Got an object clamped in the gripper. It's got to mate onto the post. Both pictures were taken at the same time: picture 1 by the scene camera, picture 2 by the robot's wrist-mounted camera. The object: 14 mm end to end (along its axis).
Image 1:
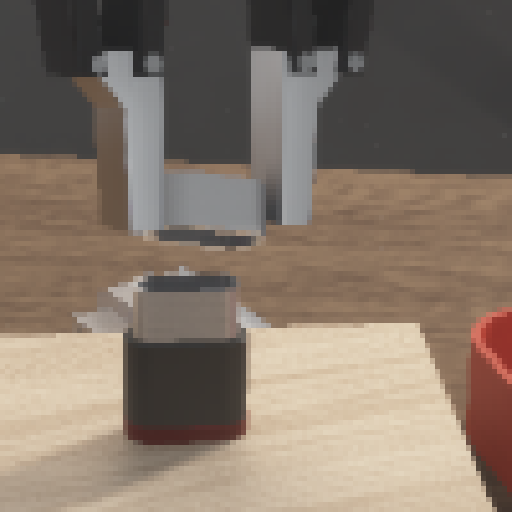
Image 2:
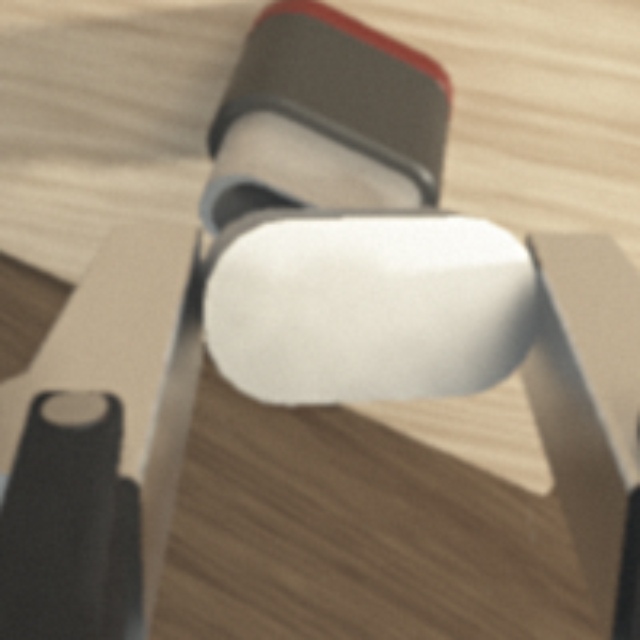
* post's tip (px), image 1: (185, 283)
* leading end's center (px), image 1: (204, 237)
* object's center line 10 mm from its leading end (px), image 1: (203, 199)
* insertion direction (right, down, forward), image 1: [-0.01, 0.91, 0.40]
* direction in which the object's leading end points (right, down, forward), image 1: [0.03, 0.98, -0.22]
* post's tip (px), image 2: (305, 242)
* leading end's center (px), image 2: (351, 288)
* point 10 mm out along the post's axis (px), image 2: (291, 297)
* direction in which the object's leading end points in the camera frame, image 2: [-0.18, -0.01, 0.98]
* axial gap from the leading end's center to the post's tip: 10.2 mm
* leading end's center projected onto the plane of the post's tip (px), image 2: (362, 232)
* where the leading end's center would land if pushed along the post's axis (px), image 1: (204, 274)

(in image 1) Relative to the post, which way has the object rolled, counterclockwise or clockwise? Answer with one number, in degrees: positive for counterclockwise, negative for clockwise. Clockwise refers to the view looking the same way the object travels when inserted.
25

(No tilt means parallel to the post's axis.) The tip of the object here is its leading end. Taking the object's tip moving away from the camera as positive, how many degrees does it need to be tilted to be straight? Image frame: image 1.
36°

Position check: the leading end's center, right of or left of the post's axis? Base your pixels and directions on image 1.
right

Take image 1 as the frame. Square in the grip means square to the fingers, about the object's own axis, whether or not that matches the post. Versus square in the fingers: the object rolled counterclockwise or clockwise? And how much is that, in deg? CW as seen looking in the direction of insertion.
counterclockwise, 1°

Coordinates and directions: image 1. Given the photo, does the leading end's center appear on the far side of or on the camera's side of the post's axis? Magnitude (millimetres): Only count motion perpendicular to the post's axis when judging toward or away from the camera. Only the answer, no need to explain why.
far side, 5.5 mm

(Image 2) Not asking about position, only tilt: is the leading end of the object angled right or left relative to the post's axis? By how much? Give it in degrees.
left, 10°

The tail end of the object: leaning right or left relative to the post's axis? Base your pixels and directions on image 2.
right

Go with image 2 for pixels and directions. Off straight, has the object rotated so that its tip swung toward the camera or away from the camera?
Away from the camera

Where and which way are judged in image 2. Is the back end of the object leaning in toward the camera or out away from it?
toward
